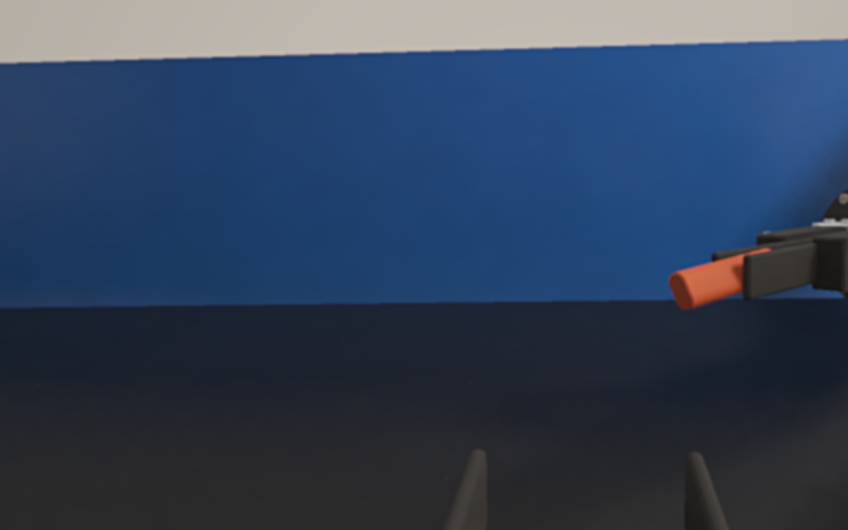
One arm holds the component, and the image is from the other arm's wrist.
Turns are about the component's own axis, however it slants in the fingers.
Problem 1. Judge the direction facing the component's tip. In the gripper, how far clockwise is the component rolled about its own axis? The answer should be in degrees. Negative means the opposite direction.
-27
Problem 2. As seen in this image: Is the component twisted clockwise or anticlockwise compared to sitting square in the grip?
anticlockwise
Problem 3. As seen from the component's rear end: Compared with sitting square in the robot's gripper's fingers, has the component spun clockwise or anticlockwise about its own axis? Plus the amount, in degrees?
clockwise, 27 degrees
